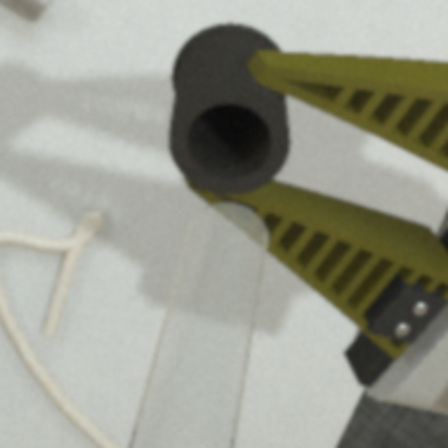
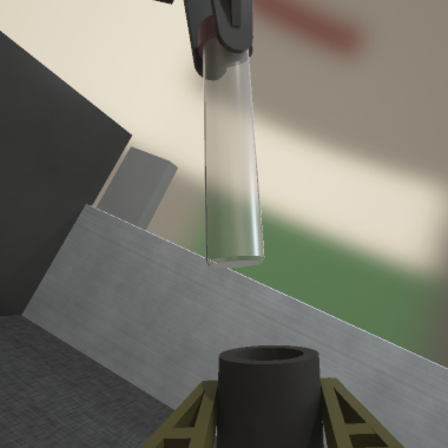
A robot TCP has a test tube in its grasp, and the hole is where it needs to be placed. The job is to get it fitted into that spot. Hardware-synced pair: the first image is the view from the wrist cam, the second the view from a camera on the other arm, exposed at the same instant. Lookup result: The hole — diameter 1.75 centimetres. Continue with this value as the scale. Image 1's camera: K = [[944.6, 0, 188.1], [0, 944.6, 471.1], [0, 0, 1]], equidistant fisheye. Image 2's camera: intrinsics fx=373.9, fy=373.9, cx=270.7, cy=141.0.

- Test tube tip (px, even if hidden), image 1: [228, 234]
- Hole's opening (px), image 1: [229, 141]
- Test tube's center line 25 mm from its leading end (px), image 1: [212, 310]
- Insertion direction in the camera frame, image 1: [0.04, -0.71, 0.70]
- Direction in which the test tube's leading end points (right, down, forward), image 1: [0.15, -0.72, 0.68]
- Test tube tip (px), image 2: [235, 264]
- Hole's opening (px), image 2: [268, 353]
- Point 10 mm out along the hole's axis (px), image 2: [268, 310]
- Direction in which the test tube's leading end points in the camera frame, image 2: [0.09, 0.90, -0.42]
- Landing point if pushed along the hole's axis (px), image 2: [234, 358]
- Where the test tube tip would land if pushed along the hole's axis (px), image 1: [229, 183]
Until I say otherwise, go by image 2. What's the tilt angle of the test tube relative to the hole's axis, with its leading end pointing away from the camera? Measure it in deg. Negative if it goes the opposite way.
-5
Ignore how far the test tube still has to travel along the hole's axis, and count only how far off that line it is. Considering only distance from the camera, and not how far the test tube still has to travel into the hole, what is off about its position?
It is too close to the camera
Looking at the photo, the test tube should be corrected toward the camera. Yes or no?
No
